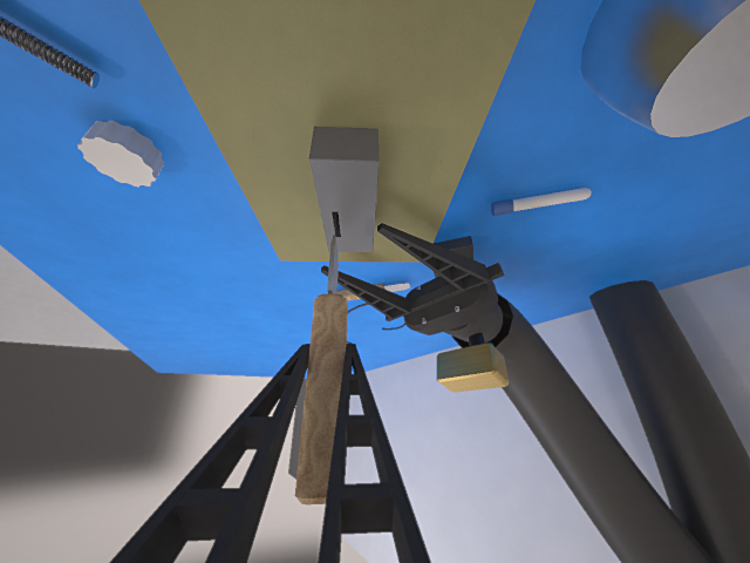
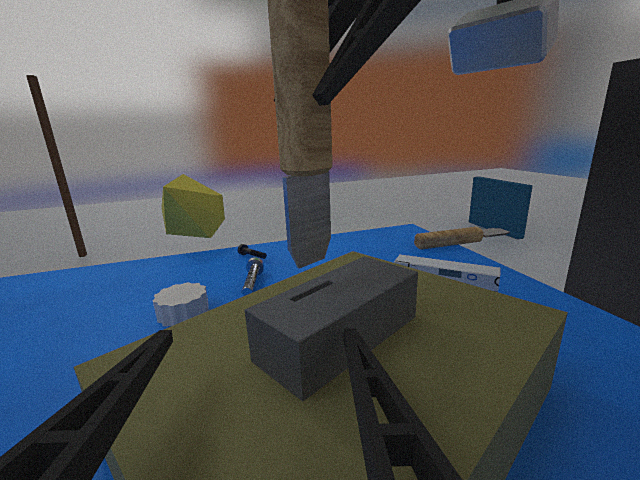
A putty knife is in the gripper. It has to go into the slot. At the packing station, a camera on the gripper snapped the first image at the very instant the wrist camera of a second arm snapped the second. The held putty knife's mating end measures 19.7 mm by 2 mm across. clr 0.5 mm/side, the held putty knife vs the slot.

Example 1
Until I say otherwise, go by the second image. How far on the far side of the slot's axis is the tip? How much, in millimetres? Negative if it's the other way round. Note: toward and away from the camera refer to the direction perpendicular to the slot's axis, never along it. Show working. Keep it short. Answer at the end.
The second image: tip at (311,263), slot at (312,290)
The first image: tip at (335,242), slot at (336,225)
Let g be the gap along the axis, d the offset away from the second image's camera, and s the offset to the right in the second image
s ≈ 0.0 mm
In the second image it looks 9.9 mm out along the axis: 0.89 g + 0.45 d = 9.9
In the first image it looks 0.0 mm across the axis (right is positive): -0.82 d + 0.57 s = 0.0
Solving: g = 11.1 mm, d = 0.0 mm
Final answer: 0.0
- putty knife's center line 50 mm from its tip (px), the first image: (329,335)
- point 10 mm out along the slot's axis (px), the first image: (335,240)
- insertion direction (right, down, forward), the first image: [-0.02, -0.89, 0.46]
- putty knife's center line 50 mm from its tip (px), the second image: (304,119)
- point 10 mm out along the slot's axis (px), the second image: (311,265)
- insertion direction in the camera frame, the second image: [0.04, 0.94, 0.33]
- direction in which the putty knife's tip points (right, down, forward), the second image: [0.04, 0.94, 0.33]
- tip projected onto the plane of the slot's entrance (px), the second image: (312,290)
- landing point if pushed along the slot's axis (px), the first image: (336,225)
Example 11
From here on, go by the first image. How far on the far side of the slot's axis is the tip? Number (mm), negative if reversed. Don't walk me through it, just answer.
0.0
